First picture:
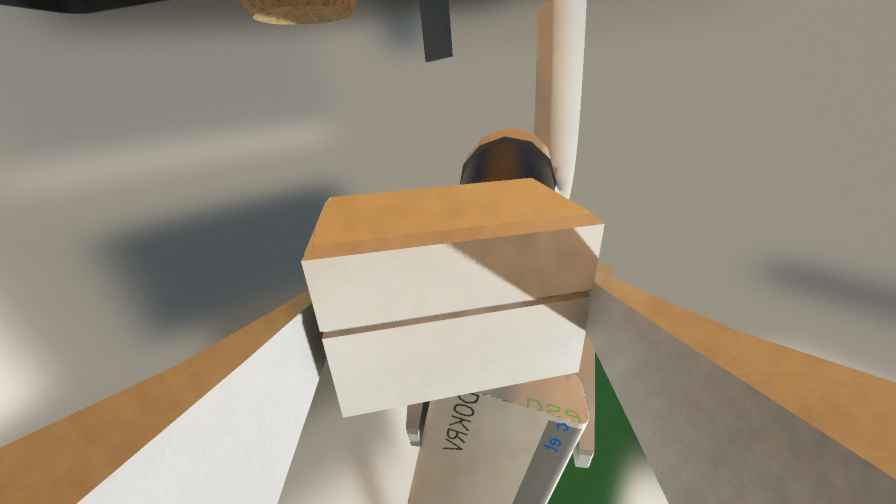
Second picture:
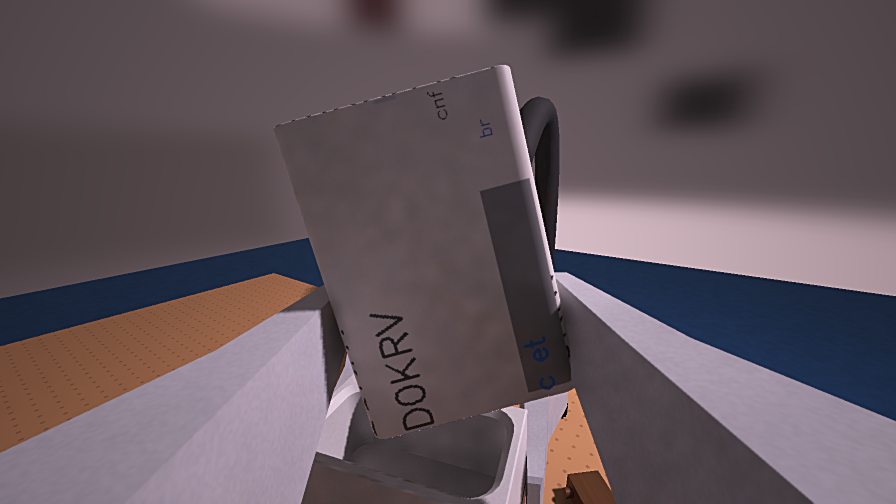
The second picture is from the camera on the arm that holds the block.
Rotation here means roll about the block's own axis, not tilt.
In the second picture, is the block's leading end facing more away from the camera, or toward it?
away
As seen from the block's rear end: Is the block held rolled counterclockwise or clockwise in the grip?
counterclockwise
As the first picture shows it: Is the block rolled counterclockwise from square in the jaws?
no
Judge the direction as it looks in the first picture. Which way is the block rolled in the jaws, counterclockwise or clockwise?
clockwise
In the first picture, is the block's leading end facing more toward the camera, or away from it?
toward
